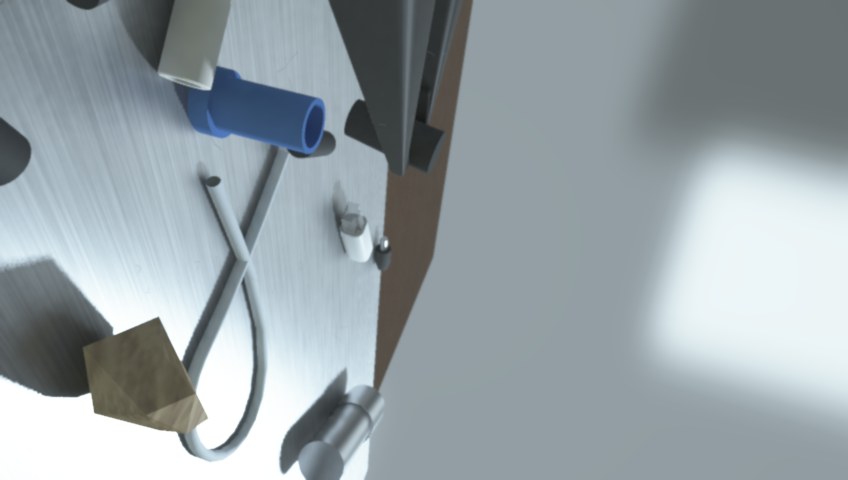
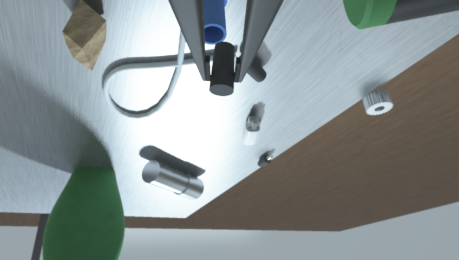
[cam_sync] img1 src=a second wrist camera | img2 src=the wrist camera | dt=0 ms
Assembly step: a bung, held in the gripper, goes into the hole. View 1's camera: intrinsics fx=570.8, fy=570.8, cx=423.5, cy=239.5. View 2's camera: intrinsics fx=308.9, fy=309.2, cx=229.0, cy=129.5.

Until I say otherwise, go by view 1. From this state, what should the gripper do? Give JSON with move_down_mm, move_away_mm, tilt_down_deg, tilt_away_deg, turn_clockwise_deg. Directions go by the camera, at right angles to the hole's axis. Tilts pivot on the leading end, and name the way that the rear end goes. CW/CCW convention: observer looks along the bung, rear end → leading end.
{"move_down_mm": 5.0, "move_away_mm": -3.7, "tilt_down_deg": -9, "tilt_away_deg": -2, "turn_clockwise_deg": 0}
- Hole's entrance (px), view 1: [314, 126]
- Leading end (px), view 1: [352, 117]
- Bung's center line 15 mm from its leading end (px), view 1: [400, 137]
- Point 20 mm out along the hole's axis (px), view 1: [381, 143]
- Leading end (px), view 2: [224, 47]
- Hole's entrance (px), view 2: [212, 34]
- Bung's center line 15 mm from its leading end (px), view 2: [222, 71]
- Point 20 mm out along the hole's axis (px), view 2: [213, 63]
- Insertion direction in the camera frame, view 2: [-0.06, -0.89, 0.46]
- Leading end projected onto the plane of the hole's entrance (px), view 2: [223, 35]
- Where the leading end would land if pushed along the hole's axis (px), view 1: [322, 109]
